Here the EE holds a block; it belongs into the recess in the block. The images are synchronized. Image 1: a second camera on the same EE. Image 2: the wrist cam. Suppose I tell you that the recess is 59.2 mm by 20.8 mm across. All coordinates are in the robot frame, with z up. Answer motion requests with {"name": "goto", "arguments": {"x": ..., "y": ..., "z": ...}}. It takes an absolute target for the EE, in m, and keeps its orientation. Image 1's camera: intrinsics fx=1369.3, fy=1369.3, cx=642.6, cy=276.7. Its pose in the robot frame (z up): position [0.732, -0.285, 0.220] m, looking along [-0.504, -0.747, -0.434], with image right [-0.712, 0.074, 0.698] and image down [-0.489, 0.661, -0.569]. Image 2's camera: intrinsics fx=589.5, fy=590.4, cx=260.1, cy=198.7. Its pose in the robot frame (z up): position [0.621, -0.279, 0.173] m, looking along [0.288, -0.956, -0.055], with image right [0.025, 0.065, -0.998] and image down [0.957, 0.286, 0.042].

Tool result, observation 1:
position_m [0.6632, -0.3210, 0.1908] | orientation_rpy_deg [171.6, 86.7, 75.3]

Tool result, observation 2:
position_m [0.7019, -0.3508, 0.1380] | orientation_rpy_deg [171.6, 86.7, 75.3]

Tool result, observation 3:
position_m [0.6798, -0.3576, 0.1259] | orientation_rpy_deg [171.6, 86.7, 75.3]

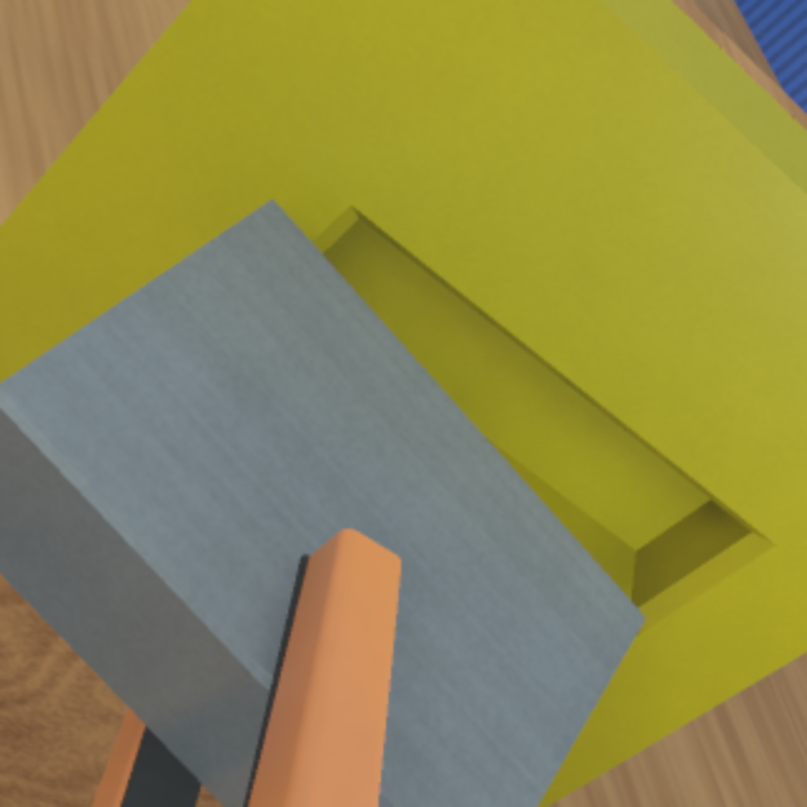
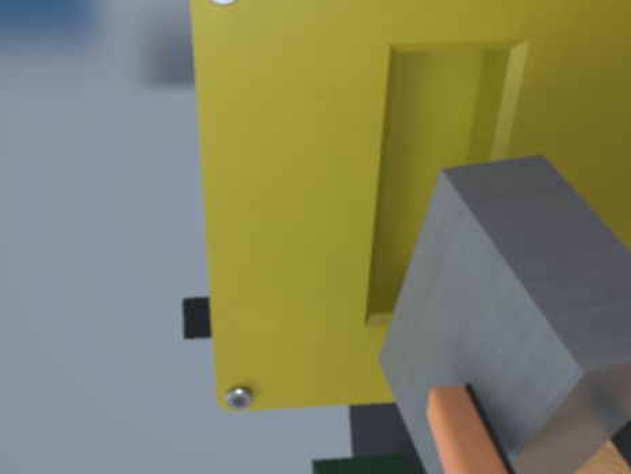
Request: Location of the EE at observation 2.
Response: [0.7019, -0.3508, 0.1380]

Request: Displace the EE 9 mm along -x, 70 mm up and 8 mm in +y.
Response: {"name": "goto", "arguments": {"x": 0.6708, "y": -0.3496, "z": 0.1959}}

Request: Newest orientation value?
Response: [171.6, 86.7, 75.3]
